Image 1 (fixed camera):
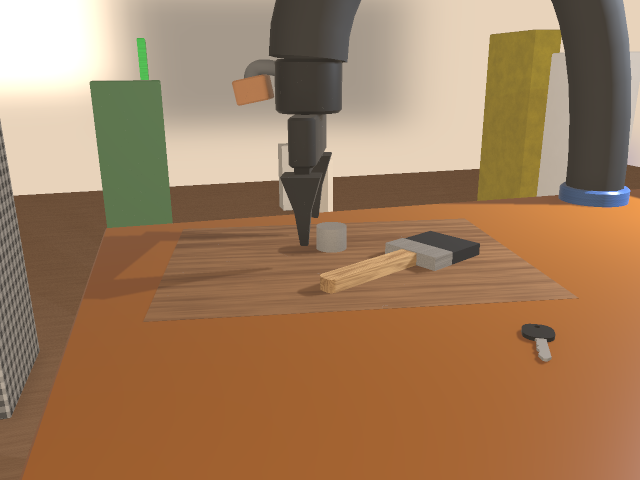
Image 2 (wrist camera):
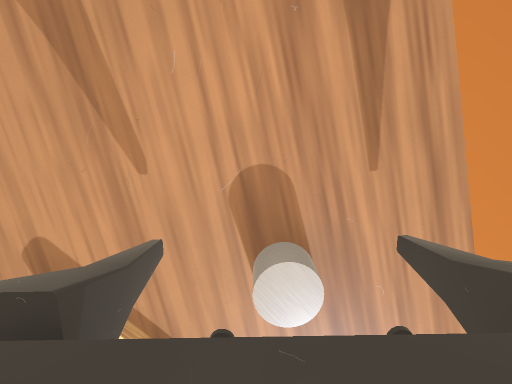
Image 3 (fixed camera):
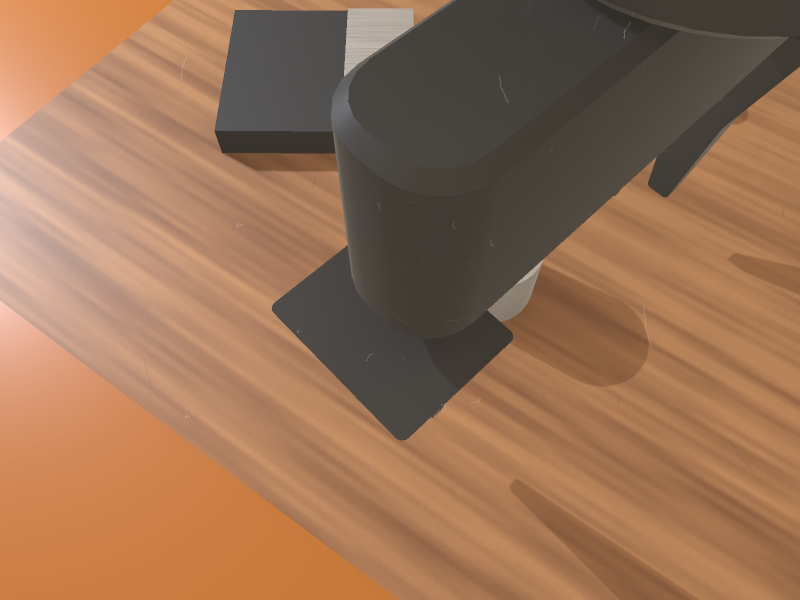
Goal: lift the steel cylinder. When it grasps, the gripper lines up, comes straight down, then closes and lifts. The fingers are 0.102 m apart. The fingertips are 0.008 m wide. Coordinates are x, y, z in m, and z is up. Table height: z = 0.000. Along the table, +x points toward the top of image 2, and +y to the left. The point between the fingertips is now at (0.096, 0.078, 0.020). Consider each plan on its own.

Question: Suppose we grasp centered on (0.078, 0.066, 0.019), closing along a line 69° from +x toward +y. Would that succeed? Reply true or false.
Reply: true

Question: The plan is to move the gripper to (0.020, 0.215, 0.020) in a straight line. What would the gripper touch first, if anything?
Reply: The steel cylinder

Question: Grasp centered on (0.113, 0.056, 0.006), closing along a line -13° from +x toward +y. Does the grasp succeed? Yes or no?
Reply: No

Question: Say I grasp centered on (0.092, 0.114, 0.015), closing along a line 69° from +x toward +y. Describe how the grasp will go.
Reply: A finger hits the steel cylinder on the way in.

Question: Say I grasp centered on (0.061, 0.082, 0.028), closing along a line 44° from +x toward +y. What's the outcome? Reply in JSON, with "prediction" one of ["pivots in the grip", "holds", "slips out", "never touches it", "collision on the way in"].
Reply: {"prediction": "never touches it"}

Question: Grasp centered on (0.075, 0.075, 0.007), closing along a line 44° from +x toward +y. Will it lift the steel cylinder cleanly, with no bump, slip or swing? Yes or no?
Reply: Yes

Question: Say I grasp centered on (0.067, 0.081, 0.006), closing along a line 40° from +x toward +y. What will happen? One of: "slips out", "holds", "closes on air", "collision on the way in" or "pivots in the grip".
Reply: holds

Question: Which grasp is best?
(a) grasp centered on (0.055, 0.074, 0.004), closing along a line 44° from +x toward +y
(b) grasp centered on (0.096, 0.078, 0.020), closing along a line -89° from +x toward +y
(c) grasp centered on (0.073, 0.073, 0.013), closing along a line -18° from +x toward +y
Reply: (c)

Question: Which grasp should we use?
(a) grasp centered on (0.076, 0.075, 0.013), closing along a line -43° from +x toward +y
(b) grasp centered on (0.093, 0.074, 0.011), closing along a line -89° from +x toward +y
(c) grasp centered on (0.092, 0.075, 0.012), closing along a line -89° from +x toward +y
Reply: (a)
